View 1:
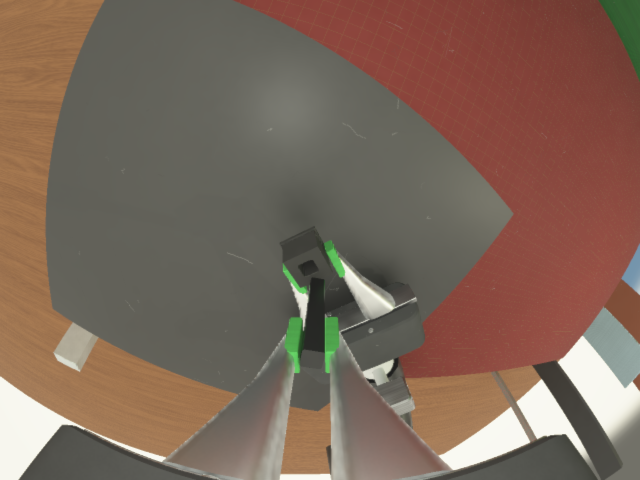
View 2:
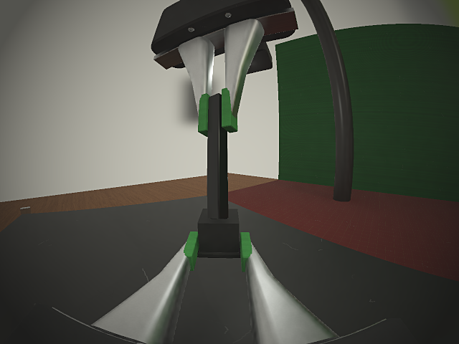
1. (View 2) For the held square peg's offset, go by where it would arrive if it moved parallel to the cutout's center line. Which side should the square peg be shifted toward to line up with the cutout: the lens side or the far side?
the far side

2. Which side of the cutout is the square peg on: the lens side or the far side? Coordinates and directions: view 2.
the lens side

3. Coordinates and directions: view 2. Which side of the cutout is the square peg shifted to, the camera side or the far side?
The camera side, 13 mm.

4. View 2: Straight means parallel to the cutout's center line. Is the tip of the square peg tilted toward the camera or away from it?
toward
